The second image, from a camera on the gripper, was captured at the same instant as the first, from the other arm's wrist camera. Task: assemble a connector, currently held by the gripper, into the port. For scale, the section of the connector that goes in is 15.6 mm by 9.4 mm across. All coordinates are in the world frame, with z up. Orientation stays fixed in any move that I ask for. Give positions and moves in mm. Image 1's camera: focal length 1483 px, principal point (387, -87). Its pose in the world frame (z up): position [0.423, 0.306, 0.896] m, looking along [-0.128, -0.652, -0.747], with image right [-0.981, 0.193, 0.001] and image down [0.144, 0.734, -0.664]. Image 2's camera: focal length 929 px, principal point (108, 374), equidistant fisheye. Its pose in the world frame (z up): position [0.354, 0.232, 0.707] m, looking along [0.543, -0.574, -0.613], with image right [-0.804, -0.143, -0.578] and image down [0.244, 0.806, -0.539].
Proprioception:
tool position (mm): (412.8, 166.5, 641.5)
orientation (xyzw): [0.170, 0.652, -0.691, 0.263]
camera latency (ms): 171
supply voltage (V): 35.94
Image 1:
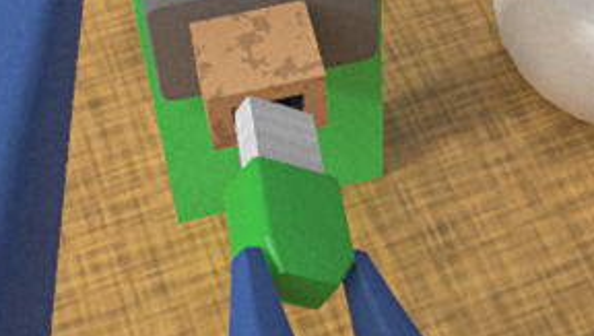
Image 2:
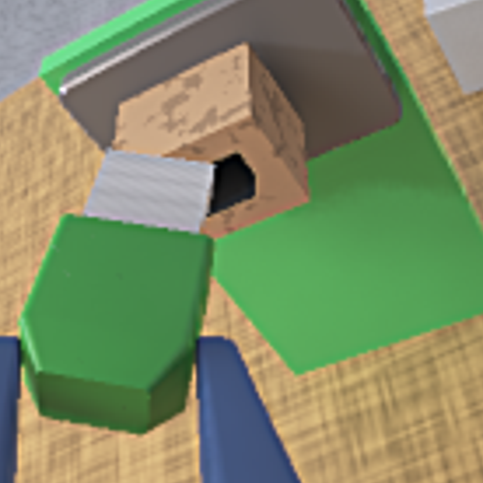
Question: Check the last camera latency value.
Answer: 171 ms
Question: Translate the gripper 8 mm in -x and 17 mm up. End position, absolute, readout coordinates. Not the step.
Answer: (404.8, 166.5, 658.5)
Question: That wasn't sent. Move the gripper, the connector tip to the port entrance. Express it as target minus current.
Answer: (-0.6, -9.6, -12.2)
